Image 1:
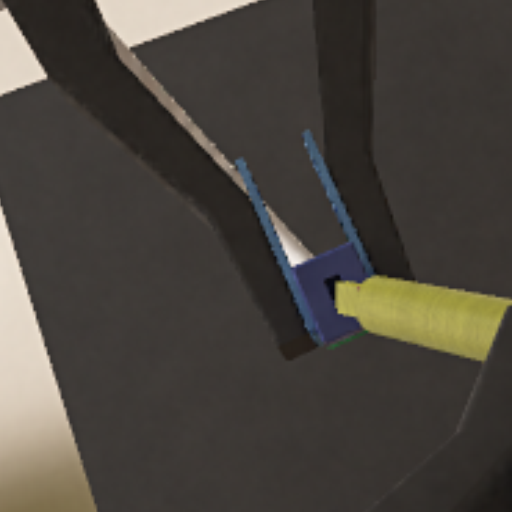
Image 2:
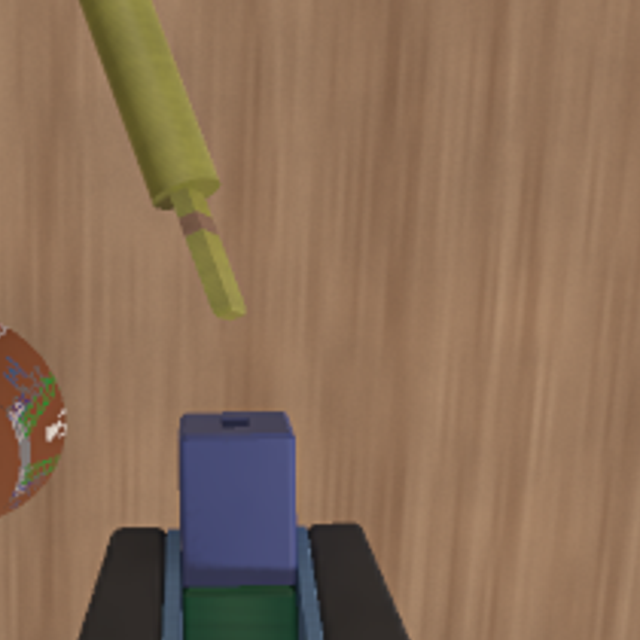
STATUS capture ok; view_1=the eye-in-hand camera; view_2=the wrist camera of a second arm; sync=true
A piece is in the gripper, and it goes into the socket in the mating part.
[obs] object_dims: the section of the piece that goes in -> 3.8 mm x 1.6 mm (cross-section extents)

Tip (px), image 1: (341, 296)
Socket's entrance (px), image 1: (338, 292)
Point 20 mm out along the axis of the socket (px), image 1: (334, 280)
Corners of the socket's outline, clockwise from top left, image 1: (323, 280), (339, 273), (352, 304), (337, 310)
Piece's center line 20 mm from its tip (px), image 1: (412, 312)
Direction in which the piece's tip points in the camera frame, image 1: [-0.54, 0.00, 0.84]
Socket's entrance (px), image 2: (235, 422)
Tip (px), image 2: (231, 315)
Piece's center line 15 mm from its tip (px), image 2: (168, 144)
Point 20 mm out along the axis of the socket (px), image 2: (229, 164)
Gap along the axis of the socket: 8.2 mm
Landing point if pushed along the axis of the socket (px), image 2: (233, 419)
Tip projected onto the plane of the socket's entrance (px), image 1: (342, 300)
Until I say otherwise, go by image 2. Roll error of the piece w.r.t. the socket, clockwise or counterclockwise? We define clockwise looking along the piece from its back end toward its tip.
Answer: Clockwise
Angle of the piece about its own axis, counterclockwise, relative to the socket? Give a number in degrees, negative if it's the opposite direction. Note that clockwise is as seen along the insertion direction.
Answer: -18.0
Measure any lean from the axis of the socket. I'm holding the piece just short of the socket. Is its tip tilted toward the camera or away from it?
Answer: Toward the camera.
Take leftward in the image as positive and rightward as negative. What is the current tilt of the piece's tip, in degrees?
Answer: -18.6°
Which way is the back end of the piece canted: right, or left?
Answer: It's canted left.
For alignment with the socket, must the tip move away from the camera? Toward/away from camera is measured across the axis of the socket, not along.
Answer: No
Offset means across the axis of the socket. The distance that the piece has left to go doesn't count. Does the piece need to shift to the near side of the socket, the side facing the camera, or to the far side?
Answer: near
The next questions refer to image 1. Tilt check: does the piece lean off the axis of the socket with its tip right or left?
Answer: Left
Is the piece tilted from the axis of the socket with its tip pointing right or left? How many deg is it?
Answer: 24.4° left
